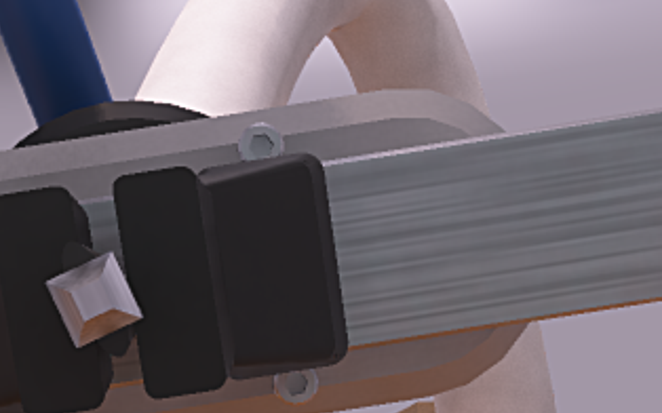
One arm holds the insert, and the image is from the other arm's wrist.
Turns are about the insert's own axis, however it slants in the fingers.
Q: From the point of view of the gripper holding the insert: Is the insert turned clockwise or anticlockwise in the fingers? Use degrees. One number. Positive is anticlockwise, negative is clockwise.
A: -16
